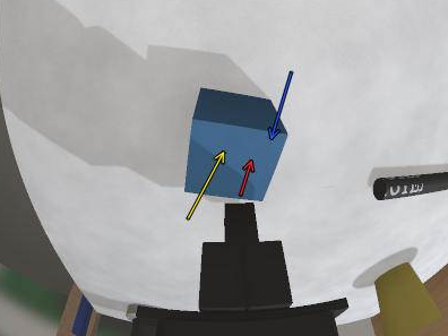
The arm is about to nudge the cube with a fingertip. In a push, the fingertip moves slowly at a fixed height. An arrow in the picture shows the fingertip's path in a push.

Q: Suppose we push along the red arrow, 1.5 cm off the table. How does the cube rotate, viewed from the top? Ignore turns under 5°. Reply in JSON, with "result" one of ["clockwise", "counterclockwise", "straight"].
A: {"result": "counterclockwise"}
